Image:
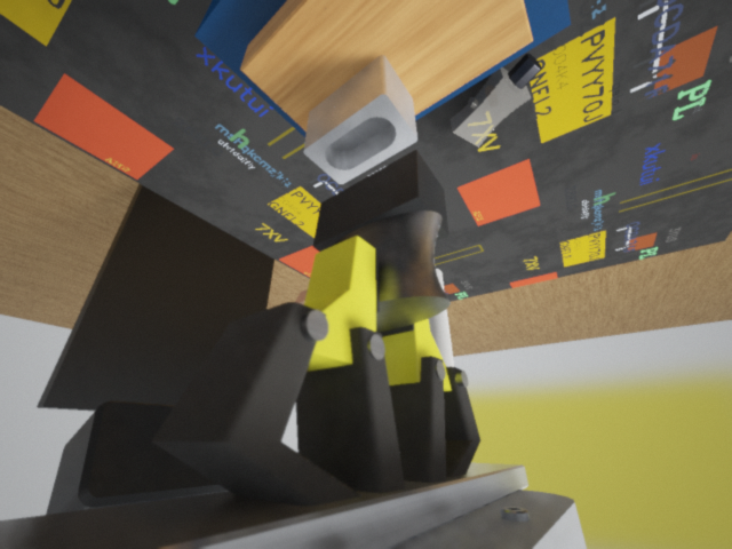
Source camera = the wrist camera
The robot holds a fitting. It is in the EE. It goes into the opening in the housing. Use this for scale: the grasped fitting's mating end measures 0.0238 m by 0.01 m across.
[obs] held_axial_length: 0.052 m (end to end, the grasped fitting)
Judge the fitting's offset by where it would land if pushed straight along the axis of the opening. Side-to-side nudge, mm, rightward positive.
-7.0 mm
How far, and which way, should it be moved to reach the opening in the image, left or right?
7.0 mm left
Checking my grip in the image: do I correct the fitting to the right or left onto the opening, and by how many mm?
Left, 7.0 mm
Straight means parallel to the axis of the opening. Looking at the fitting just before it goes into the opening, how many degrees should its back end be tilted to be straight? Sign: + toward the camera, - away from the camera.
-4°
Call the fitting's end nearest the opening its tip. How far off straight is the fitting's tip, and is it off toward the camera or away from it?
4°, away from the camera
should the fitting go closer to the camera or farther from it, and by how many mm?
closer to the camera, 5.2 mm
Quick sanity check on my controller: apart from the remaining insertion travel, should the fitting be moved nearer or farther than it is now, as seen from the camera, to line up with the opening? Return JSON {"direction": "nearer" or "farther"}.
{"direction": "nearer"}
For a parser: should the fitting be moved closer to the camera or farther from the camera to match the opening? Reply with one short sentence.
It should be moved closer to the camera.
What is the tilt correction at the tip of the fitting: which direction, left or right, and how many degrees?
Left, 3°
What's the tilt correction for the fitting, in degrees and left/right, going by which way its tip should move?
3° left
